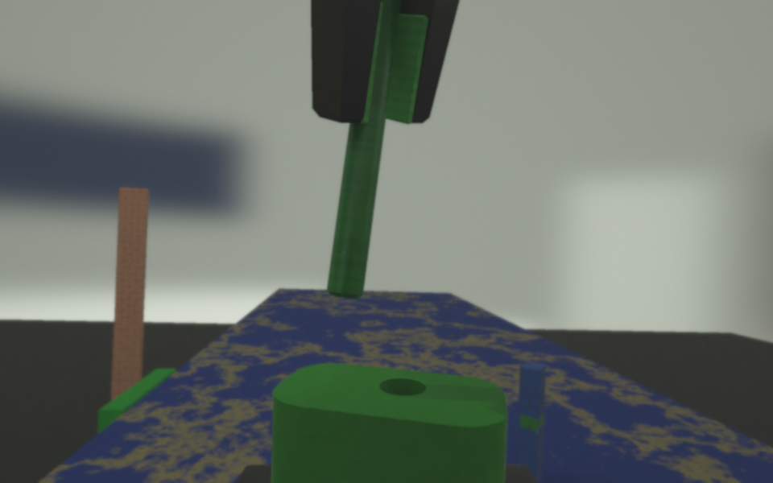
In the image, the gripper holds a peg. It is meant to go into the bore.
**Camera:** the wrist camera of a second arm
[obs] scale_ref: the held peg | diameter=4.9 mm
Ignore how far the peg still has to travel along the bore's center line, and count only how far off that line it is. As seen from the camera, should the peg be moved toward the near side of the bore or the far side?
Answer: near
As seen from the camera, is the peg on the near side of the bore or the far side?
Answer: far
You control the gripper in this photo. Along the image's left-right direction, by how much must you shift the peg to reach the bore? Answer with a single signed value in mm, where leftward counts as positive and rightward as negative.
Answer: -8.0 mm
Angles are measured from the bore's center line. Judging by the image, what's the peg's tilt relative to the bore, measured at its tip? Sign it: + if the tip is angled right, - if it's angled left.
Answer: -5°
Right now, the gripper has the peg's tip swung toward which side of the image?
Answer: Left
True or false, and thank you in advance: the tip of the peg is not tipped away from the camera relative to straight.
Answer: True
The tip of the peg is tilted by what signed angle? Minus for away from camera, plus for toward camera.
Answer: +7°
